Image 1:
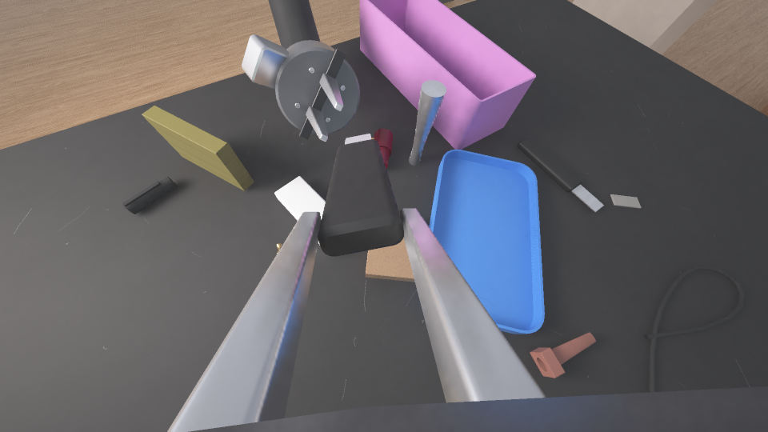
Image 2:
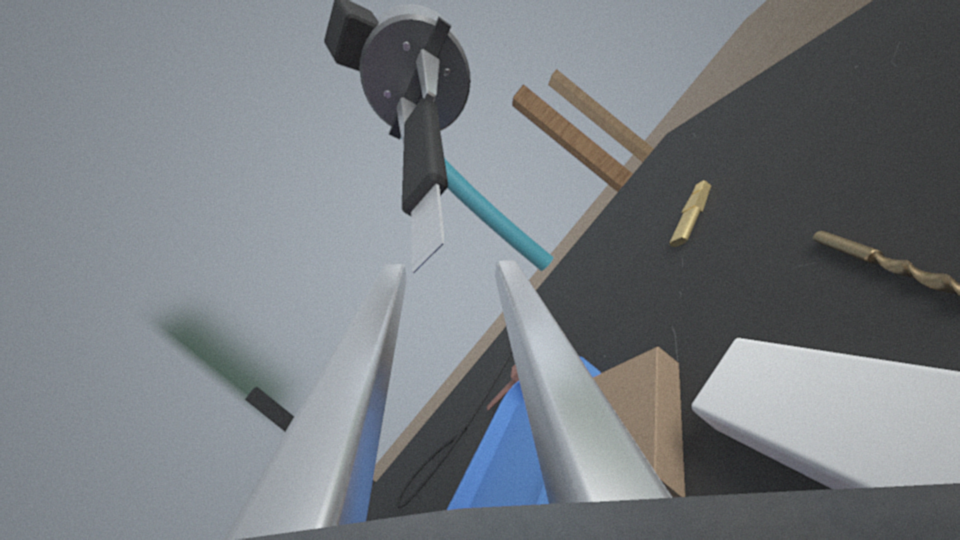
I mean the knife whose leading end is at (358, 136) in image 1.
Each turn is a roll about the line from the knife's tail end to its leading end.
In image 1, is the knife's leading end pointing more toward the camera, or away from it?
away
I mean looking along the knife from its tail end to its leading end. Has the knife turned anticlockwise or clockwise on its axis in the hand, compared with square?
anticlockwise
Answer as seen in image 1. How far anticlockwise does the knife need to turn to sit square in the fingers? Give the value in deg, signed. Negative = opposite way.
-10
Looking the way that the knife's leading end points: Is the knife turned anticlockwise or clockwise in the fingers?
anticlockwise
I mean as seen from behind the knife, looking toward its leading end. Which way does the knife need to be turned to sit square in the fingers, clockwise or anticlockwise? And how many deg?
10° clockwise
